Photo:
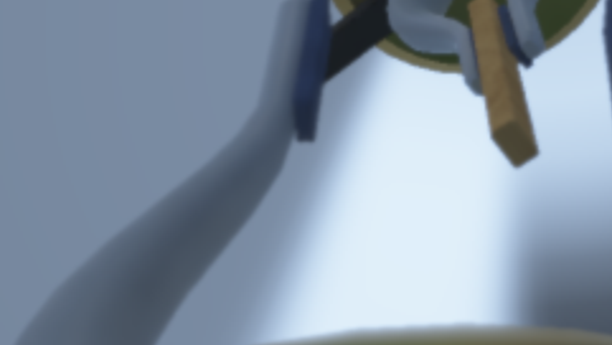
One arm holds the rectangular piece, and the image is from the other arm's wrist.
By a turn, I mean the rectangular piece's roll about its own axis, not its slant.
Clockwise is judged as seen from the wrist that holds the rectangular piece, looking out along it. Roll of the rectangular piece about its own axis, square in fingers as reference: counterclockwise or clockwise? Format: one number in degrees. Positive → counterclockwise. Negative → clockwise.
3
